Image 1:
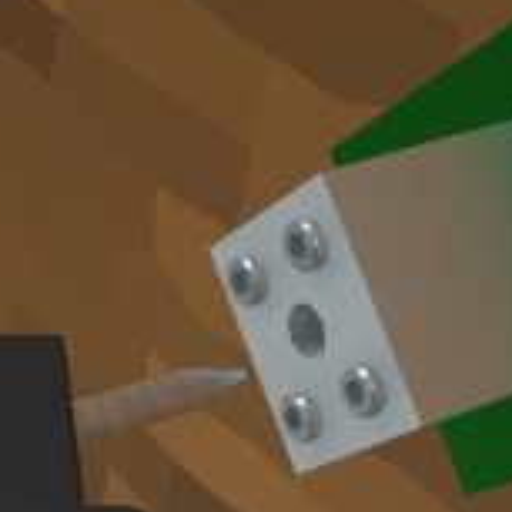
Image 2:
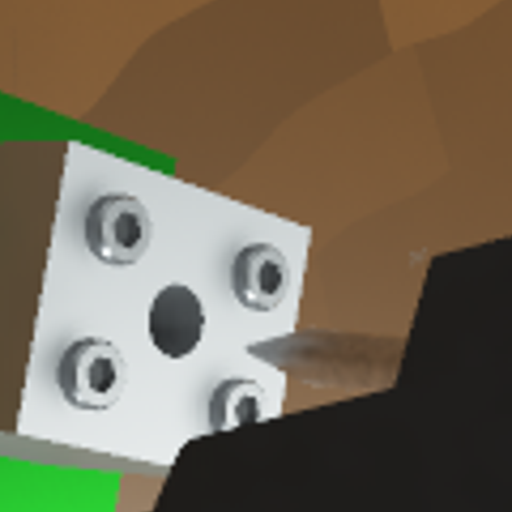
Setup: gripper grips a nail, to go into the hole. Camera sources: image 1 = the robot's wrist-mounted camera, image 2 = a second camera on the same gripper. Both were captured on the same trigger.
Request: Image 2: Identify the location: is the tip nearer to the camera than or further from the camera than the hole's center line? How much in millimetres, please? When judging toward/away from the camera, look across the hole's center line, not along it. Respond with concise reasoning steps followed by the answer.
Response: Image 2: tip at (247, 348), hole at (176, 321)
Image 1: tip at (244, 373), hole at (306, 330)
Let g be the gap along the axis, d the offset away from image 2's camera, and s the offset downward in image 2
s ≈ 1.9 mm
In image 2 it looks 5.3 mm out along the axis: 0.69 g + 0.73 d - 0.01 s = 5.3
In image 1 it looks 2.2 mm across the axis (down is positive): -0.96 d - 0.28 s = 2.2
Solving: g = 10.7 mm, d = -2.8 mm
Answer: nearer, 2.8 mm
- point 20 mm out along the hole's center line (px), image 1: (147, 382)
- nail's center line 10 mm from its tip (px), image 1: (163, 397)
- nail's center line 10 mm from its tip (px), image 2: (347, 360)
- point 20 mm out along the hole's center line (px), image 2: (366, 328)
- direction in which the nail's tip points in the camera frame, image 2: [-0.83, -0.10, 0.54]
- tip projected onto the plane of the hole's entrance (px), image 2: (149, 344)
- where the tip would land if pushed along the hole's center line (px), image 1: (327, 346)
